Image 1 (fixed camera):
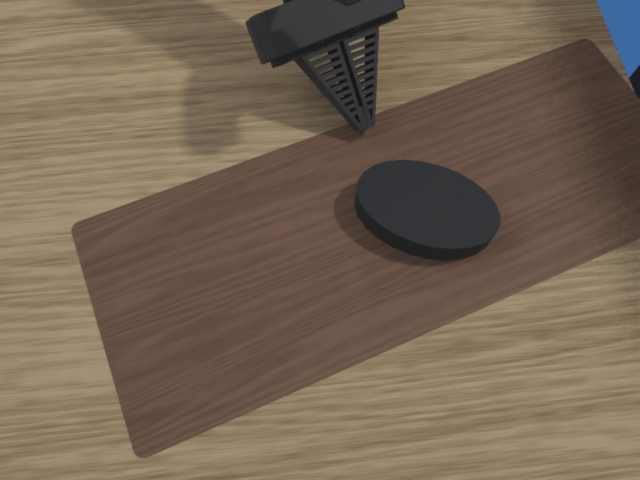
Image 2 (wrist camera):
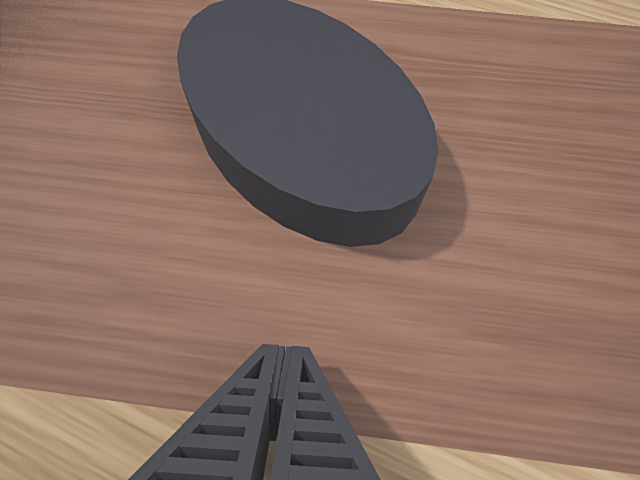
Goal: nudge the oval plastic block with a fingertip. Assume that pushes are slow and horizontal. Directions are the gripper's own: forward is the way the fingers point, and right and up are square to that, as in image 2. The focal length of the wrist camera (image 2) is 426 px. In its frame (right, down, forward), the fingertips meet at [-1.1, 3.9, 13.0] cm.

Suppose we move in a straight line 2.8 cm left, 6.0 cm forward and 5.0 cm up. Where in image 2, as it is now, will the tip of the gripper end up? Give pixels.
[231, 155]

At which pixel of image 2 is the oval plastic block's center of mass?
[301, 113]

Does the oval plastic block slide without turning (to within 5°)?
No
